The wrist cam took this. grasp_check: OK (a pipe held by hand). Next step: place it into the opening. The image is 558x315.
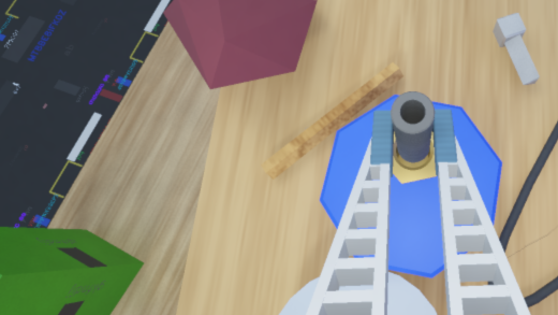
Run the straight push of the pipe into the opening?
Yes. It's lined up and straight, so push it straight in.
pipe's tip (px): (413, 146)
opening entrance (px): (413, 149)
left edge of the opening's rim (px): (395, 149)
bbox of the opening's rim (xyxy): [395, 133, 430, 167]
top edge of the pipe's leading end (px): (413, 131)
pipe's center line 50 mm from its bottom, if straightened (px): (412, 114)
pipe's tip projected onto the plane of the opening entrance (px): (413, 149)
